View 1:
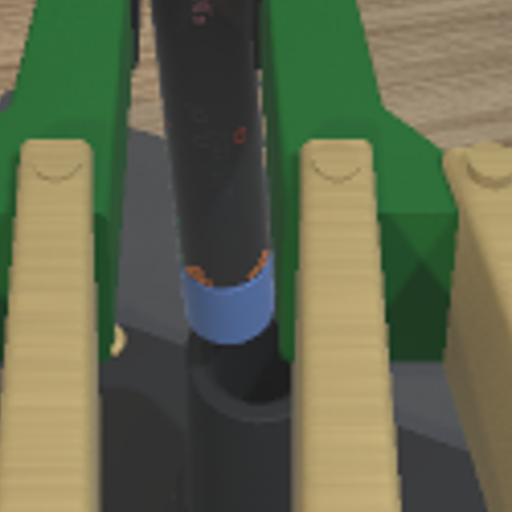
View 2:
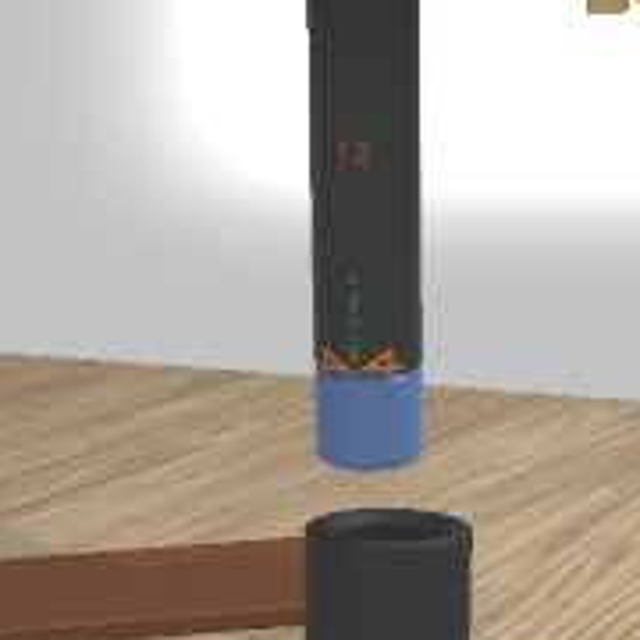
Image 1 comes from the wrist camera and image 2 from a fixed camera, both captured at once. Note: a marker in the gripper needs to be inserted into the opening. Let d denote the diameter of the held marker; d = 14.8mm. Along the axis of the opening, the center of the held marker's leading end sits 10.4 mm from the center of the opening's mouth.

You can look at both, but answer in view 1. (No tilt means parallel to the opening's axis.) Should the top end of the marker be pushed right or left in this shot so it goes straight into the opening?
Right.
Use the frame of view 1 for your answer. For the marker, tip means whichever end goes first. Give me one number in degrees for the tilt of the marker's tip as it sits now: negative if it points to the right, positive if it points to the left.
-4°
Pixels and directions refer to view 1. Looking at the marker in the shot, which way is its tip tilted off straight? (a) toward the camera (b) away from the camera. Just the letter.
b
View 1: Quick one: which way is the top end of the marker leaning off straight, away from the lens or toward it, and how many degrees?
Toward the lens, 2°
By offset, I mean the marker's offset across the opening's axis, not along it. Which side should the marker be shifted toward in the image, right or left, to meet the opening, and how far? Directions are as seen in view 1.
Right, 4.5 mm
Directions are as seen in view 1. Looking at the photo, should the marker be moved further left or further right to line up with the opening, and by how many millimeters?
Further right, 4.5 mm
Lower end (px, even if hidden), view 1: (229, 306)
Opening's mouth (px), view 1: (256, 352)
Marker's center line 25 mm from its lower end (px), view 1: (219, 193)
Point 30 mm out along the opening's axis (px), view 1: (260, 216)
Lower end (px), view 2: (369, 458)
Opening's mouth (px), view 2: (388, 525)
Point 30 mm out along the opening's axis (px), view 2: (391, 314)
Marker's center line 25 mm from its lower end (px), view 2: (366, 280)
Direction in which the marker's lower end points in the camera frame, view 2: [0.05, 0.95, 0.30]
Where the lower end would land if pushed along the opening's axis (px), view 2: (368, 531)
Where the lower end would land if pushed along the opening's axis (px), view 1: (229, 351)
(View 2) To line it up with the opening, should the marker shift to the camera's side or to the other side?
the other side
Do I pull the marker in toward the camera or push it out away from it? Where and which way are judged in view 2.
Push it out away from the camera, 3.6 mm.
